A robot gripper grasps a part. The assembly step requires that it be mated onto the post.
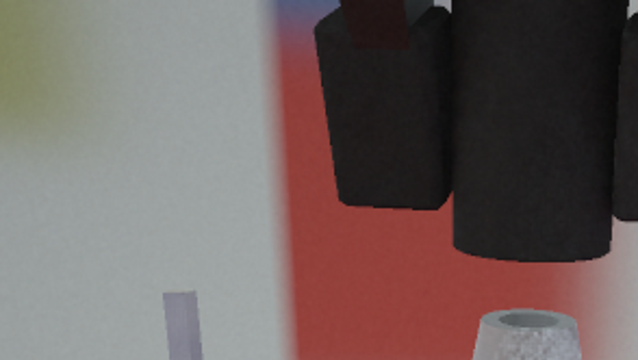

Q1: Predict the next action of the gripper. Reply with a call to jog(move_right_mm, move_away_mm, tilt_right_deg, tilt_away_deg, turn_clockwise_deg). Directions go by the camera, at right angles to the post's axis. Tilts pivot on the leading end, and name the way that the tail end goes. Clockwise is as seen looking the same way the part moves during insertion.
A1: jog(0.0, 0.0, 0, 0, 0)
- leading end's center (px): [531, 248]
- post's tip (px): [528, 320]
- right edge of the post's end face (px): [576, 321]
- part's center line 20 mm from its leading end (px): [539, 14]
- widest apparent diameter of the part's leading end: 158 px
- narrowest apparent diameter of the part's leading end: 26 px
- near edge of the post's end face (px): [528, 331]
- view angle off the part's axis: 81°
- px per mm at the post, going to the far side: 2.3
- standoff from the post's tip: 7.0 mm
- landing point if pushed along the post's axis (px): [528, 320]
